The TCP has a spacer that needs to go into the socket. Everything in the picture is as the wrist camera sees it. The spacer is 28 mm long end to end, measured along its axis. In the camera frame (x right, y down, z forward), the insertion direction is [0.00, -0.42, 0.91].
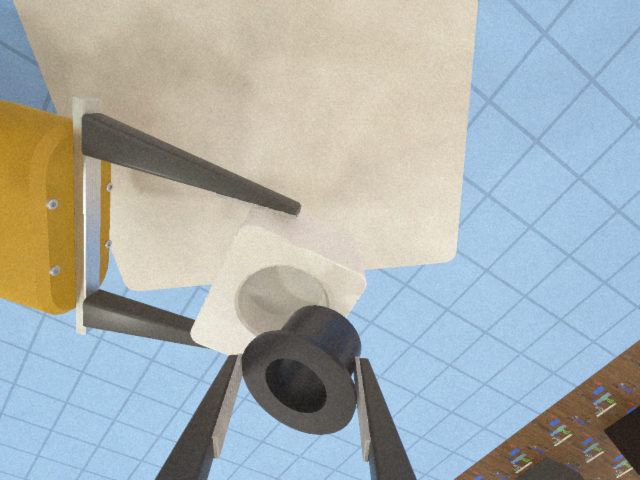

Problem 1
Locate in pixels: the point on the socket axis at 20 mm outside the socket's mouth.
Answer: (276, 336)
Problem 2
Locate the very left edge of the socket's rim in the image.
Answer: (237, 302)
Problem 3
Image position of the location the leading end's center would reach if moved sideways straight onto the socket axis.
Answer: (279, 318)
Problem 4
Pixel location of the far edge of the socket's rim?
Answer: (280, 340)
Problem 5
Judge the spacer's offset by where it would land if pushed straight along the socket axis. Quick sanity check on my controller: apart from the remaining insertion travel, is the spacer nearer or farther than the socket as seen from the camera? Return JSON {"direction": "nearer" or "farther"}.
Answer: {"direction": "farther"}
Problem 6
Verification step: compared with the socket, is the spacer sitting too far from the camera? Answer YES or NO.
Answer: YES
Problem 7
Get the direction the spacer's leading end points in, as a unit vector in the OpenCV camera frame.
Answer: [0.37, -0.38, 0.85]
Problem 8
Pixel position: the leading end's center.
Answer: (323, 339)
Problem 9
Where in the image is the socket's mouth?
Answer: (281, 306)
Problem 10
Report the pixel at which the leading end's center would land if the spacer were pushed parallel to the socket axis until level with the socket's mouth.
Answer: (323, 326)
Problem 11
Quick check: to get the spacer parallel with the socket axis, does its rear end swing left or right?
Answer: right
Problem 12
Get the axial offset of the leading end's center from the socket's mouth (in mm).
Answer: 8.8
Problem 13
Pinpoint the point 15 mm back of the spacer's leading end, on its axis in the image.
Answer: (309, 362)
